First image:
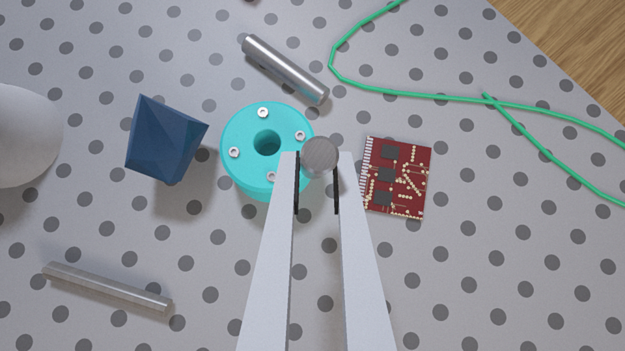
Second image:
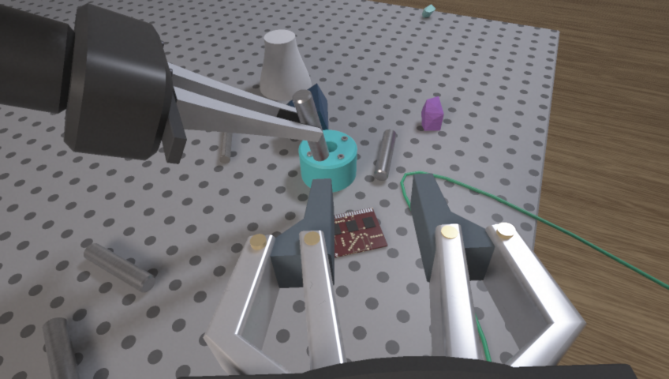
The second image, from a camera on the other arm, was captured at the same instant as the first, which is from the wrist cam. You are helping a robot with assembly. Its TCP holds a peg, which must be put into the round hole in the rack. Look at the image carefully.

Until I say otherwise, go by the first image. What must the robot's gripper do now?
Swing the peg's back end 12° away from the viewer, pivoting on its tip. Move the peg 0.0207 m to the left and 0.0203 m away from the viewer. Then guide it straight in.

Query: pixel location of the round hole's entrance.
(267, 142)

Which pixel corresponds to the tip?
(313, 165)

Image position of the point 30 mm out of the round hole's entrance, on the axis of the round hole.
(260, 121)

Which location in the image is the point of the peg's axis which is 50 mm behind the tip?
(318, 157)

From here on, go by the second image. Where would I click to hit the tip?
(321, 155)

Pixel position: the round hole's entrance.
(328, 146)

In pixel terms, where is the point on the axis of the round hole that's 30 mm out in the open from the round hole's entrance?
(327, 117)

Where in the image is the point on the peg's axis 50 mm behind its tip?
(305, 107)

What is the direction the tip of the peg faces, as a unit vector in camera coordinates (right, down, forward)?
[0.19, 0.58, 0.79]

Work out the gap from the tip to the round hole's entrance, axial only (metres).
0.0150 m

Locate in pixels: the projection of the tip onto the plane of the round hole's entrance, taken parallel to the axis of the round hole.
(322, 169)

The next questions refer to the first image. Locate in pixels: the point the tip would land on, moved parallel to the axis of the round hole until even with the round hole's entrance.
(313, 173)

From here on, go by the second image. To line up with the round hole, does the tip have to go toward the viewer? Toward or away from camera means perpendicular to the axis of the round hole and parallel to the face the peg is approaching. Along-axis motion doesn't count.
no

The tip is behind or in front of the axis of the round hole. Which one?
in front
